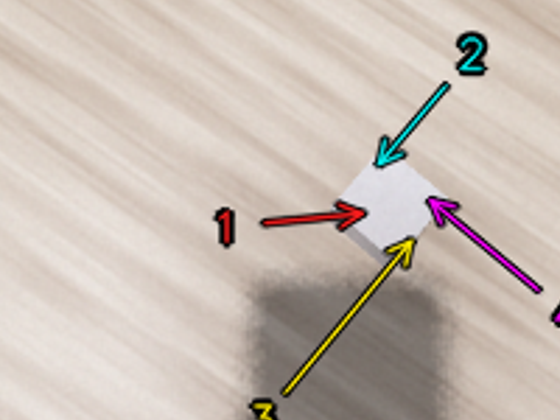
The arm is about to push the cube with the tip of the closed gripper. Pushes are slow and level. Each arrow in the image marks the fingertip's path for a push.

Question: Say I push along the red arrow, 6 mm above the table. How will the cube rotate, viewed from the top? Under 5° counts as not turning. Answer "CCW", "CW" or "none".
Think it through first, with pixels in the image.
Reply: The push goes from [264, 223] to [362, 213].
In the image, it goes mostly right.
The center of mass is at [386, 209].
The push's line passes through the center of mass.
Pushing right, through the center of mass, slides it with almost no turn.
Answer: none
